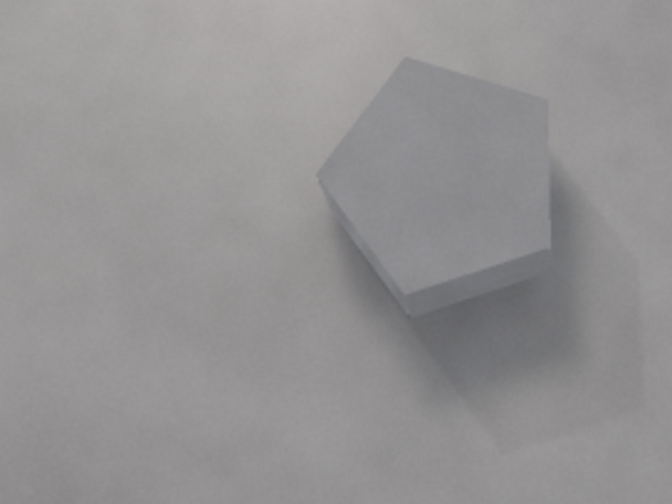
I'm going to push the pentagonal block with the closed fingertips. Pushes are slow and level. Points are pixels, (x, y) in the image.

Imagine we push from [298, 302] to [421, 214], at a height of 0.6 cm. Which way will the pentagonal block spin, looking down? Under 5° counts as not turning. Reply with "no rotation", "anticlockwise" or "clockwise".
no rotation
